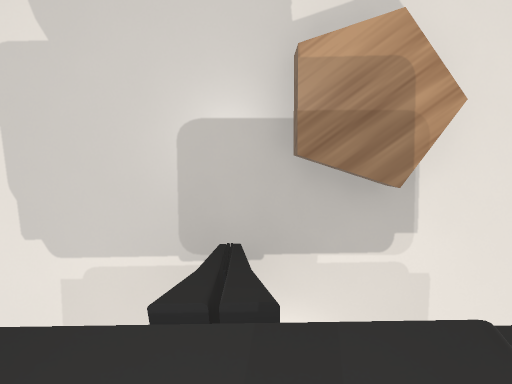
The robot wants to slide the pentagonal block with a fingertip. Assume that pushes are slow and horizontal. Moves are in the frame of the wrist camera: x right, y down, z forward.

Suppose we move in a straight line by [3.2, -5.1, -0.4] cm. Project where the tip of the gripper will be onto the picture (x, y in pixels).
[334, 94]

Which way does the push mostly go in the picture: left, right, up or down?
up

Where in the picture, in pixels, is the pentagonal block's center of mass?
[367, 102]

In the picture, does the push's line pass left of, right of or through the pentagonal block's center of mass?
Left of it

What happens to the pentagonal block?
It slides, and turns clockwise by about 25° (seen from above).
